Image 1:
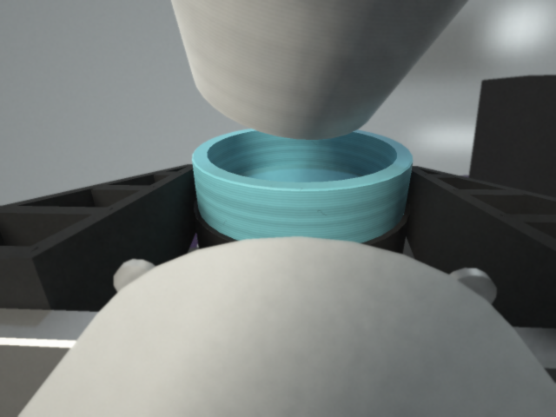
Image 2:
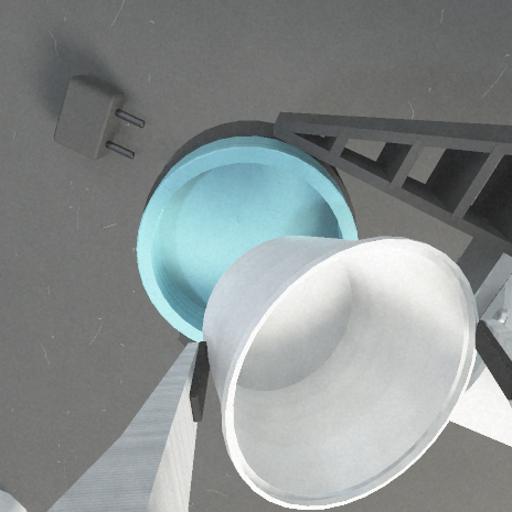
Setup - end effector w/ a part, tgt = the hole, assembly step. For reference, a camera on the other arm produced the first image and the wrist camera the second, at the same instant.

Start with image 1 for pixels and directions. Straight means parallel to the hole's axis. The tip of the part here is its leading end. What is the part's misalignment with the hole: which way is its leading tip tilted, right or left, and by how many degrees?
Left, 12 degrees
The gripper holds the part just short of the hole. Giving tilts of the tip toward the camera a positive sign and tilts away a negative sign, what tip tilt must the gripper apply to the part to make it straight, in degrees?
+24°
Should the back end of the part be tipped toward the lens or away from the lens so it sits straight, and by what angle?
Away from the lens, 24°
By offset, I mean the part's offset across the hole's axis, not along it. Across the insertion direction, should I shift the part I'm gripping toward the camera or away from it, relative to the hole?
I should shift it away from the camera.
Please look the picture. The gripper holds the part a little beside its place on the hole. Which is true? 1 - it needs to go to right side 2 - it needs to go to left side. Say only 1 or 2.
1
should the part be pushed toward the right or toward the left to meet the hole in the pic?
toward the right
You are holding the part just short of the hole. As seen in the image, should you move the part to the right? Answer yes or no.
Yes
